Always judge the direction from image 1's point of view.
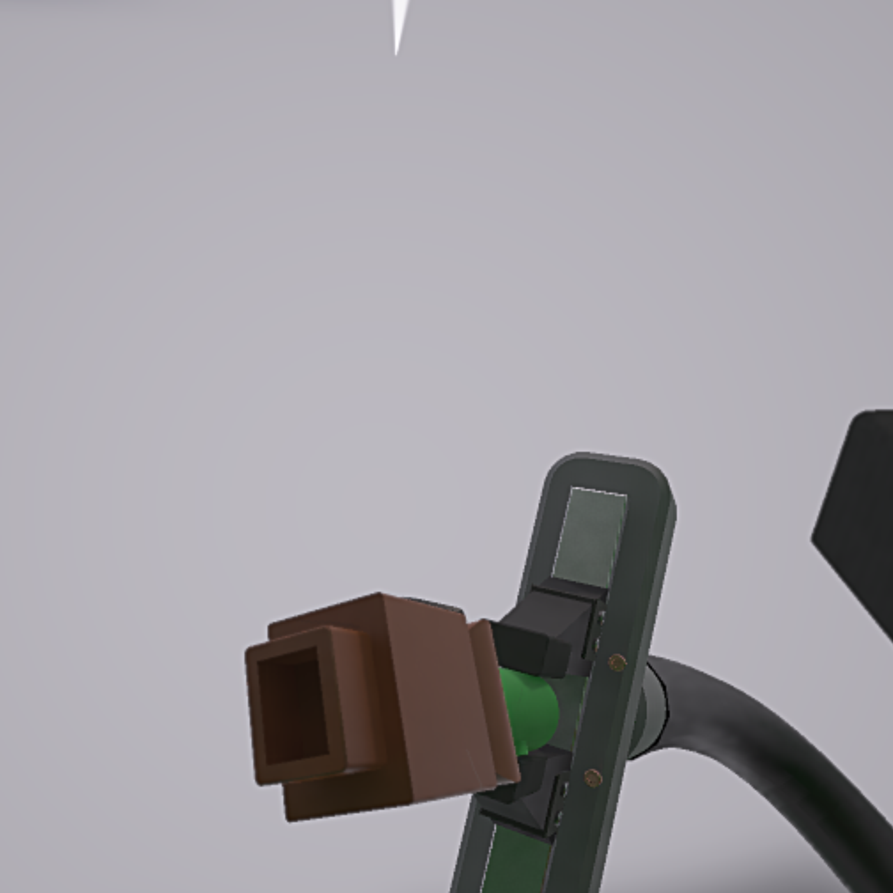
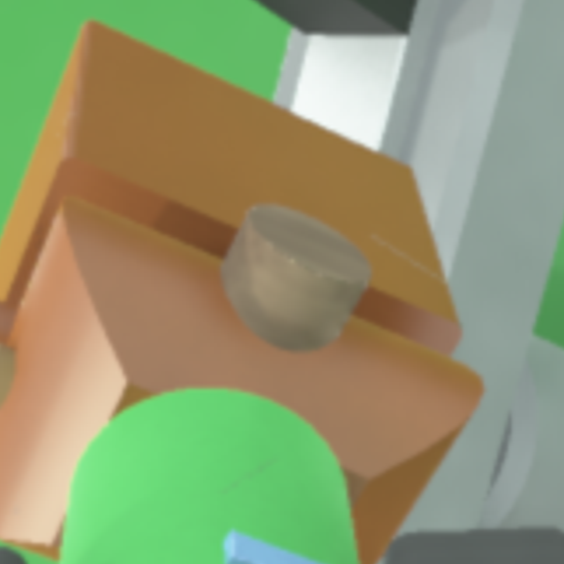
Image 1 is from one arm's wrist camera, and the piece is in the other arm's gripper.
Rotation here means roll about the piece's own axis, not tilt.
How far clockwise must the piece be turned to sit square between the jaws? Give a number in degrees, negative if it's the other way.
26
